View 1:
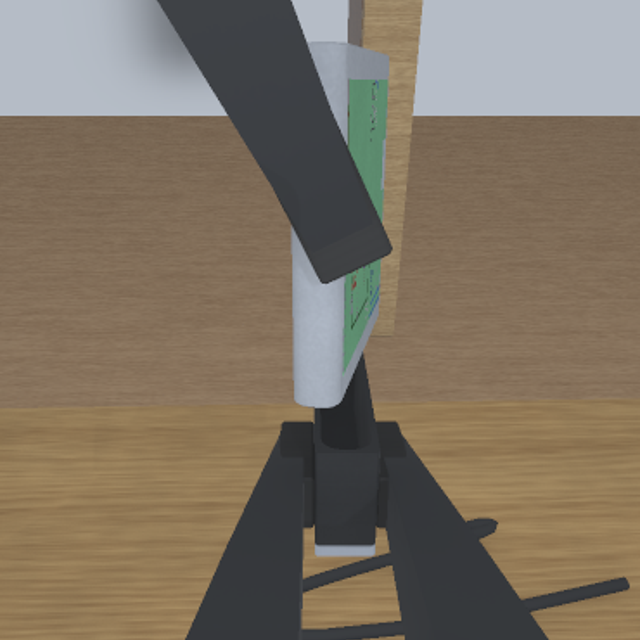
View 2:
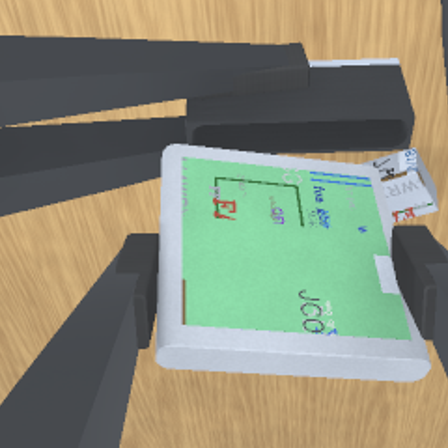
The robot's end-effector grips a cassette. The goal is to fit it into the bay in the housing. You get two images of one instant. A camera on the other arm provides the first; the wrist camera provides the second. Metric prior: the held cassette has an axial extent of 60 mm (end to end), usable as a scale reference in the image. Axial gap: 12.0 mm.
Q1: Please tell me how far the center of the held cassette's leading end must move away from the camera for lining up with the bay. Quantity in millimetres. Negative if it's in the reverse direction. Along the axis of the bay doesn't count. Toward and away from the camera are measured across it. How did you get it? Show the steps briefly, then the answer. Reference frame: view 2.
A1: View 2: leading end at [272, 166], bay at [299, 136]
View 1: leading end at [342, 350], bay at [341, 382]
Let g be the gap along the axis, d the offset away from view 2's camera, and s the offset to the right in view 2
s ≈ -8.1 mm
In view 2 it looks 7.1 mm out along the axis: 0.67 g + 0.74 d + 0.02 s = 7.1
In view 1 it looks 0.1 mm across the axis (right is positive): 0.99 d - 0.14 s = 0.1
Solving: g = 12.0 mm, d = -1.0 mm
Final answer: 1.0
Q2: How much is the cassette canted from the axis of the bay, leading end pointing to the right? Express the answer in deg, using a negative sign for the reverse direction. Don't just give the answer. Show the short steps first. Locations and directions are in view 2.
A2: Leading end at [272, 166]
50 mm back along its center line: [292, 323]
If it were straight, that would be at [284, 324]
The difference has a component of 8.1 px to the right
At about 4.55 px/mm, that's 8.1 / 4.55 = 1.8 mm
Its back end leans asin(1.8 / 50) = 2° that way, so its leading end points to the left
Final answer: -2
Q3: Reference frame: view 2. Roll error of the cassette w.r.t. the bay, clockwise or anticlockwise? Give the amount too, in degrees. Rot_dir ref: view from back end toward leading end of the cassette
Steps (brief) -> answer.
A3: Across its leading end, its midline runs from [162, 154] to [376, 177]
Matched to the bay, that would run from [162, 172] to [381, 160]
So it's rolled about 13° clockwise
Final answer: clockwise, 13°
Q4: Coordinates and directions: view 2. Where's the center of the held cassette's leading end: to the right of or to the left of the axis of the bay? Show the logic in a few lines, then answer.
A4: Leading end at [272, 166], bay at [299, 136]
Gap along the axis ≈ 12.0 mm
Pushed straight in, it lands at [270, 136]
Its miss has a component of 29.0 px to the left
Scale that way ≈ 3.57 px/mm
Offset = 29.0 / 3.57 = 8.1 mm
Final answer: left
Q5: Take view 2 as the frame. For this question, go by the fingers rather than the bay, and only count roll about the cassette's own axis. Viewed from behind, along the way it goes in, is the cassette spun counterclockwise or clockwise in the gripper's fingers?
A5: clockwise
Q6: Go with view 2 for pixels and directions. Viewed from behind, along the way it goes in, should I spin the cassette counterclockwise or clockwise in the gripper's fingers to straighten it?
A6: counterclockwise
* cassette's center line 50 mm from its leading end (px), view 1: [347, 109]
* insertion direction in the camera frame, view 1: [0.00, 0.90, 0.44]
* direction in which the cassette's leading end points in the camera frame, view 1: [0.00, 0.91, 0.41]
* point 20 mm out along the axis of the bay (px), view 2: [305, 187]
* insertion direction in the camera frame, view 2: [-0.02, -0.71, 0.70]
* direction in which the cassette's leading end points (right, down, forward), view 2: [-0.06, -0.71, 0.70]
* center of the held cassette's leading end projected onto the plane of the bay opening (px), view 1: [341, 398]
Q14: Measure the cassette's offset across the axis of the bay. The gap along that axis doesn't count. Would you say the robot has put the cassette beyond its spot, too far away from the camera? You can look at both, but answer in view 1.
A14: No
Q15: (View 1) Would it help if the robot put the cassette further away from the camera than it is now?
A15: Yes
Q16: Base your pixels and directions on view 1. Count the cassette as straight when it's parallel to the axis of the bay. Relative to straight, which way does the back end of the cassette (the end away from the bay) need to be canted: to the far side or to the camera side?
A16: Camera side
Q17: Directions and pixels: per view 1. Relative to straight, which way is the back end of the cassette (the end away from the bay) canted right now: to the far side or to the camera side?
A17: Far side
